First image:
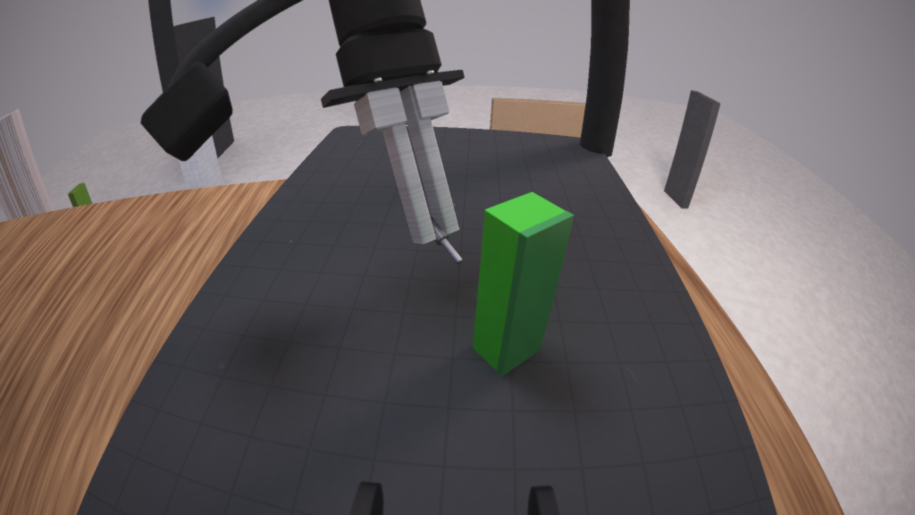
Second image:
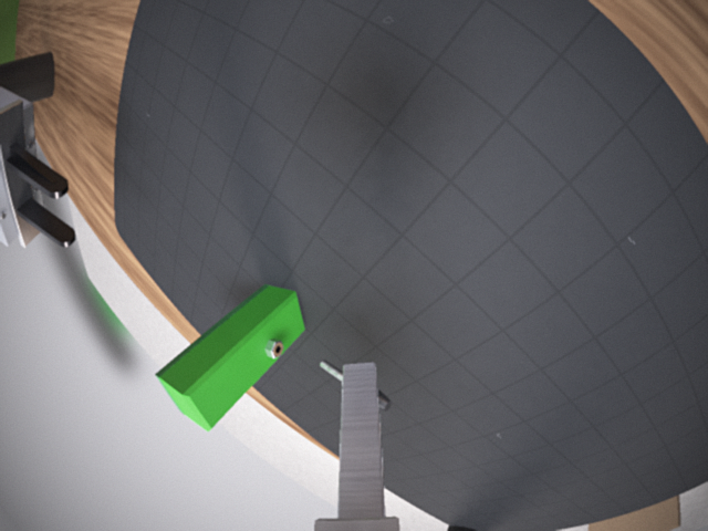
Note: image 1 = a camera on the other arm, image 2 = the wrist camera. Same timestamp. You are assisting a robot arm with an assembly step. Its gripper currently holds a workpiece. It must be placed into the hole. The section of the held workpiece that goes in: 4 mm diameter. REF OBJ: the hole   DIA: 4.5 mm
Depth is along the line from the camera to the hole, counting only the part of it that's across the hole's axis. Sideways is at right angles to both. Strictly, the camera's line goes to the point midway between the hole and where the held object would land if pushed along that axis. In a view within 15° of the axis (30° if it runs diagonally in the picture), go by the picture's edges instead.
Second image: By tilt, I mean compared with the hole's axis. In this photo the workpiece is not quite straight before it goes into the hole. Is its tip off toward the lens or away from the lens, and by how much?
Away from the lens, 11.1°

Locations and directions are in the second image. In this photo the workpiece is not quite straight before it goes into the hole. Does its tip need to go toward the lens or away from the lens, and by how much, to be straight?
Toward the lens, 11.1°

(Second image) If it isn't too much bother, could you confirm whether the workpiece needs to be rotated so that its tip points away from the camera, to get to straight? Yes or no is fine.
No

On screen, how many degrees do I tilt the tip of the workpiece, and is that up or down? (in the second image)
13.9°, down

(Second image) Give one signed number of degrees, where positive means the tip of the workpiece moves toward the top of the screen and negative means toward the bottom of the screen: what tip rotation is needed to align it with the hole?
-13.9

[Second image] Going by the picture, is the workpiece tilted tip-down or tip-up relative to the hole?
tip-up

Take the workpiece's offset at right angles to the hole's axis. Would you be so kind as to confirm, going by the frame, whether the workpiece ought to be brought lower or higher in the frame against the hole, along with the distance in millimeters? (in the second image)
Lower, 0.9 mm

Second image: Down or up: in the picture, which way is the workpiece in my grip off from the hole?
up

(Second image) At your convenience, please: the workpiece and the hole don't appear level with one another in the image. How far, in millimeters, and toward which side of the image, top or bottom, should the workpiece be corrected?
Toward the bottom, 0.9 mm
